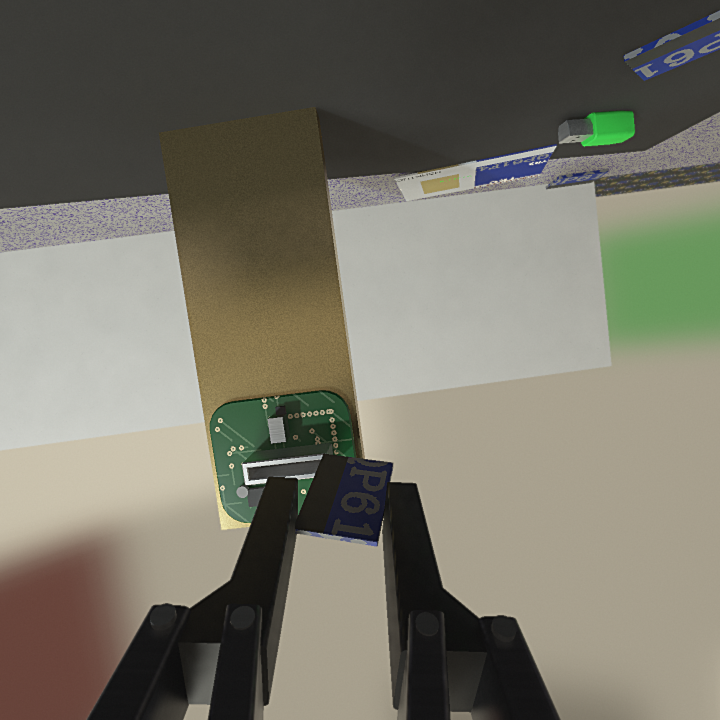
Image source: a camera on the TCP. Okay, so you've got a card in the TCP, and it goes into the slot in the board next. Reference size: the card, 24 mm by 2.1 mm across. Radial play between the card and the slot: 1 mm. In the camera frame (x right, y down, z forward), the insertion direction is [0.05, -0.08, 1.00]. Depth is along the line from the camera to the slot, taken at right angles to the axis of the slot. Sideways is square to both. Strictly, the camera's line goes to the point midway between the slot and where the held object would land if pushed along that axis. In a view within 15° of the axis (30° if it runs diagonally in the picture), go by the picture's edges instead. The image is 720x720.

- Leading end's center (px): (358, 459)
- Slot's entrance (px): (285, 469)
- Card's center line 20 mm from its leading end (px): (344, 504)
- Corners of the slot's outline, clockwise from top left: (247, 468), (321, 459), (323, 471), (249, 479)
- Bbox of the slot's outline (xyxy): [247, 459, 323, 479]
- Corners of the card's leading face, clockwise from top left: (323, 453), (393, 462), (393, 466), (323, 457)
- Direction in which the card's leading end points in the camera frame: [0.20, -0.47, 0.86]
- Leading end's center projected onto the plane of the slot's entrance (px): (358, 458)
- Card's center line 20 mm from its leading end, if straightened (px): (353, 481)

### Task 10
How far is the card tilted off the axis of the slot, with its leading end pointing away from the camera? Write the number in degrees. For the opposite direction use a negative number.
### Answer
-25.3

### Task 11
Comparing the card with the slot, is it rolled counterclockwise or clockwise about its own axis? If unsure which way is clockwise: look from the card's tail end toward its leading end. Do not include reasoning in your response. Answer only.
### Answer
Clockwise

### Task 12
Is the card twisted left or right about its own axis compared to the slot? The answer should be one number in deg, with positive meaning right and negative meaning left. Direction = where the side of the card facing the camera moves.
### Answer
10.0

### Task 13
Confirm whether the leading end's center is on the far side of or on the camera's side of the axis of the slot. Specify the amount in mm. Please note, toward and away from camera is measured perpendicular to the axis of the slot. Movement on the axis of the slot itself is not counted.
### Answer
14 mm to the camera's side

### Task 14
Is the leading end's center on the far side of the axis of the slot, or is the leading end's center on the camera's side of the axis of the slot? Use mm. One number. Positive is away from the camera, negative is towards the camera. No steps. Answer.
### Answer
-14

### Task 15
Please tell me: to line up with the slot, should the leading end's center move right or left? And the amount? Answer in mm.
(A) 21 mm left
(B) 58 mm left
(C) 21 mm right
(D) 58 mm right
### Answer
A

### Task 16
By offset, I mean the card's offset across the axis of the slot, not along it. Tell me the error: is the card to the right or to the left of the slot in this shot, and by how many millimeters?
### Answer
To the right, 21 millimeters
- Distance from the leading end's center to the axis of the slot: 26 mm
